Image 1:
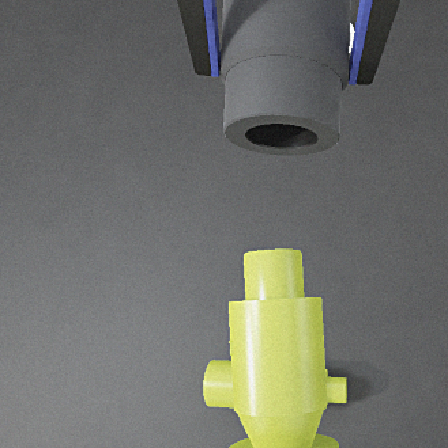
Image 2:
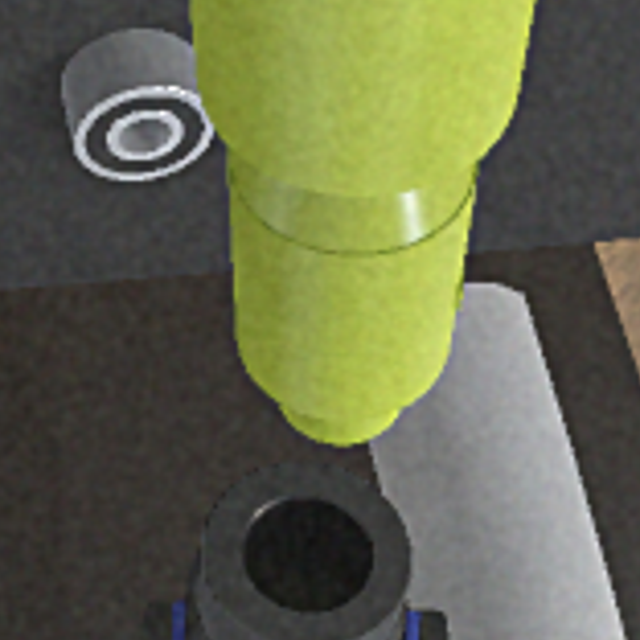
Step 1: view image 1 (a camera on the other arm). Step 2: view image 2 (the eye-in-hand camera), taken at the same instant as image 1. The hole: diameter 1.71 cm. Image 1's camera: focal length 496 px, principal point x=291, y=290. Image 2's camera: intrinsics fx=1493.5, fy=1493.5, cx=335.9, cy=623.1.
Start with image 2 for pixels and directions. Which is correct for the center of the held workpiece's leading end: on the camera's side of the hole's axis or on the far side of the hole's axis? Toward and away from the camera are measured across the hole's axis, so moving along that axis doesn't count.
far side
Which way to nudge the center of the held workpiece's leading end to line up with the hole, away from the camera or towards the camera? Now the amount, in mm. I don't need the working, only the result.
towards, 7.0 mm
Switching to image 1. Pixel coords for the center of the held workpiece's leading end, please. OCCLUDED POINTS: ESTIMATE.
x=272, y=252
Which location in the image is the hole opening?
x=281, y=137
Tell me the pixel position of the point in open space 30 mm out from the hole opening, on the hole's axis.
x=276, y=258
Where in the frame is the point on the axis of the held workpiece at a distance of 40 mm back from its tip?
x=281, y=408
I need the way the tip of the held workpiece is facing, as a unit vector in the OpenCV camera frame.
[-0.05, -1.00, 0.02]
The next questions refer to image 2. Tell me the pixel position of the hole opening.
x=307, y=552
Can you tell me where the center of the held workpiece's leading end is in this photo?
x=340, y=393
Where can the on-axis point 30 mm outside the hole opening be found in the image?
x=335, y=432
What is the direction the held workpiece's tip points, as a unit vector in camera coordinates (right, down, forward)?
[-0.03, 0.43, 0.90]
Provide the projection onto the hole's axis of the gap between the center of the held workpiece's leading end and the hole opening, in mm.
27.6 mm
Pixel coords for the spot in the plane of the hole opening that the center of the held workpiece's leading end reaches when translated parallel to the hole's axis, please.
x=314, y=506
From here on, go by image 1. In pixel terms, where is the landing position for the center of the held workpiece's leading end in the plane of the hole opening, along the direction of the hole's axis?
x=277, y=146
